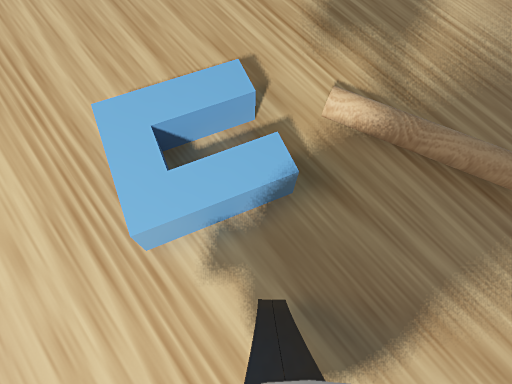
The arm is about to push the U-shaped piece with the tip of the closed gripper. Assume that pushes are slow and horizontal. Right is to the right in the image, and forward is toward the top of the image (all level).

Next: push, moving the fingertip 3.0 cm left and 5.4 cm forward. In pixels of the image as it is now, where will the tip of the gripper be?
(209, 190)

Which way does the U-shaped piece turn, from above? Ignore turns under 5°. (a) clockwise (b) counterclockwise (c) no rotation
c

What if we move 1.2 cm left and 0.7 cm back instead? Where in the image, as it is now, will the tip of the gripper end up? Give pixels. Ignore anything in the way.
(244, 323)
